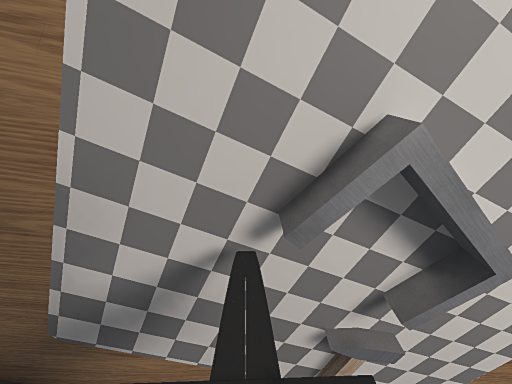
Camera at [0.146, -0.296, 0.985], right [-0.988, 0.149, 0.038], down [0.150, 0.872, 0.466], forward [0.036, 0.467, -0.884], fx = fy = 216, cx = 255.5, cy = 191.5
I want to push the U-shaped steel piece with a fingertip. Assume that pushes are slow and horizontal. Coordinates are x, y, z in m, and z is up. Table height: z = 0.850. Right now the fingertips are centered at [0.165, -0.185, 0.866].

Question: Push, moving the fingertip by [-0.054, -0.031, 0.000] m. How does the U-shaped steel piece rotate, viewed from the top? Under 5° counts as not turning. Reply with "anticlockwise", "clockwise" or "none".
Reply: clockwise

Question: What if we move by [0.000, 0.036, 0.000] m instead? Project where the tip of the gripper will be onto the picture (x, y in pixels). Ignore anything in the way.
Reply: [253, 285]

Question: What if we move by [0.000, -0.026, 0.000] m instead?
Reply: [239, 224]
